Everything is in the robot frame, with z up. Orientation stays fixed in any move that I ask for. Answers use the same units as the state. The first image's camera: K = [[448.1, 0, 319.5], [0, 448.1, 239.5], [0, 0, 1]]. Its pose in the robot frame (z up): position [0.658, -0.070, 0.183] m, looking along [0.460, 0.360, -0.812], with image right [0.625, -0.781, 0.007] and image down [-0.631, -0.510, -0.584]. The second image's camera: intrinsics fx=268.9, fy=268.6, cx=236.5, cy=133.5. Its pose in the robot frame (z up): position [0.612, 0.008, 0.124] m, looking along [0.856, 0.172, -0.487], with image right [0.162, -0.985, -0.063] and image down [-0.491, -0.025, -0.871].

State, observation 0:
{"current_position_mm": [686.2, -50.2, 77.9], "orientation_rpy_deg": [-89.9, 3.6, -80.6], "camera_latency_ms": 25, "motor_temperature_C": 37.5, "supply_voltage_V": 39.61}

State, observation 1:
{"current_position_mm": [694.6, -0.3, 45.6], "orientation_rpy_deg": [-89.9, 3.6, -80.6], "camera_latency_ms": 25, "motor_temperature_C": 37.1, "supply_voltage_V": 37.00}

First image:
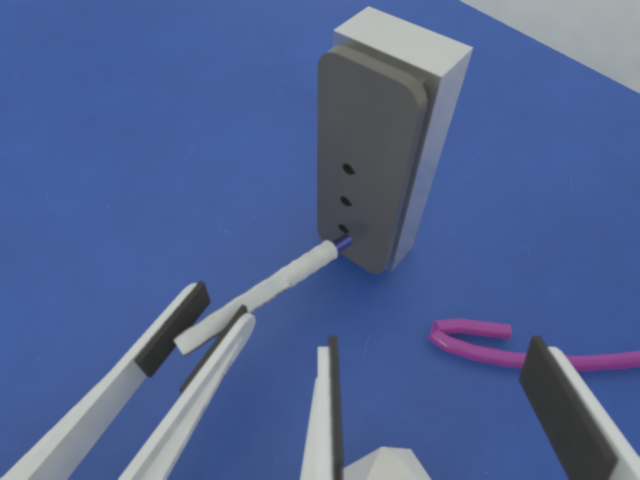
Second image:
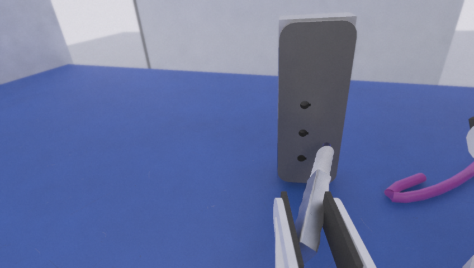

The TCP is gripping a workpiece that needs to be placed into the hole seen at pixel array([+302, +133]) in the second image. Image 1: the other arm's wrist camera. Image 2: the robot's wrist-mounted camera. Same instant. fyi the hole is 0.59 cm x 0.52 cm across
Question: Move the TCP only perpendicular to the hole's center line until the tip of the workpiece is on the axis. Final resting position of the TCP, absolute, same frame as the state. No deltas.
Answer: [694.6, 11.8, 45.1]
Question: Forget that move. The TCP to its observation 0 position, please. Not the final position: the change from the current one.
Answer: [-8.4, -49.9, 32.3]
